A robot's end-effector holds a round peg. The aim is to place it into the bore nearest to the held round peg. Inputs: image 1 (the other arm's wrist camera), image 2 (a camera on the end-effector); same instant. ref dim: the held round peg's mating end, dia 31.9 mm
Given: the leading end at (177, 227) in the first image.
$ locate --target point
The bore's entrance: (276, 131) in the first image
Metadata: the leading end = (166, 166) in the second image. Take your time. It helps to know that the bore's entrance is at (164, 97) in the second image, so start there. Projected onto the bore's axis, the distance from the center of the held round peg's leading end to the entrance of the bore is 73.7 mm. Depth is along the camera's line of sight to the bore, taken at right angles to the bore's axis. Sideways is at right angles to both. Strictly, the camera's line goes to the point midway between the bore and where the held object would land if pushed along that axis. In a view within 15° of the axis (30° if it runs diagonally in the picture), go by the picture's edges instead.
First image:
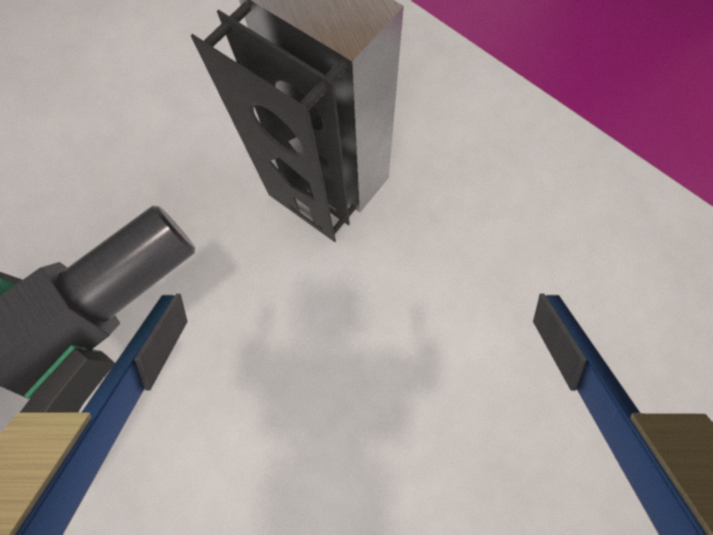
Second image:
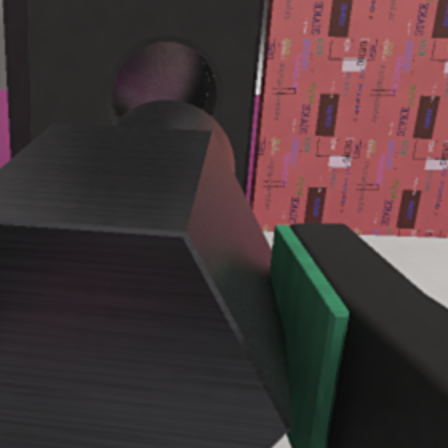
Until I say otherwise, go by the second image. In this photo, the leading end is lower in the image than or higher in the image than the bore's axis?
Lower
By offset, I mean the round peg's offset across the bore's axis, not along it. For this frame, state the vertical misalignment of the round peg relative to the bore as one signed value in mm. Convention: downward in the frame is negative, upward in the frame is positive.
-3 mm
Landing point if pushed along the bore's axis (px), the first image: (269, 129)
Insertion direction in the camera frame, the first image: [0.61, -0.76, 0.23]
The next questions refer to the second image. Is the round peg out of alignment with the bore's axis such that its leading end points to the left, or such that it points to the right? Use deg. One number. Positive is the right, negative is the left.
+12
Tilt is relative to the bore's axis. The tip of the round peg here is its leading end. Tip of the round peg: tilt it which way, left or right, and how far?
12° to the left
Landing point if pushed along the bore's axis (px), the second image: (146, 105)
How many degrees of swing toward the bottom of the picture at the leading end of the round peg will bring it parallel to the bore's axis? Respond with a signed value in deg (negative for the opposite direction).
0
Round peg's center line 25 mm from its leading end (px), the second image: (152, 198)
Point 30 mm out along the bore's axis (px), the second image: (173, 116)
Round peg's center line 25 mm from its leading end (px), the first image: (136, 257)
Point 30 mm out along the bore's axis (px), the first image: (239, 170)
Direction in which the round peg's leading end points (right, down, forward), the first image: [0.75, -0.63, 0.18]
